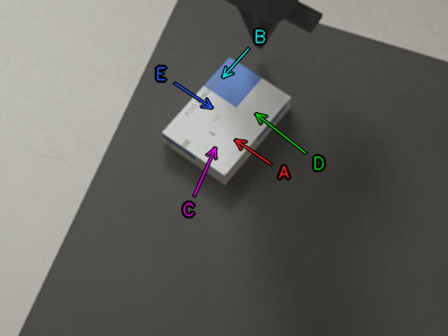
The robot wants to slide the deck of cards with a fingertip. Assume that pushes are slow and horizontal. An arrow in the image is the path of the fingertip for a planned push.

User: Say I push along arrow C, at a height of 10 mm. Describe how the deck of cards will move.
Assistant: It slides along with almost no turn.
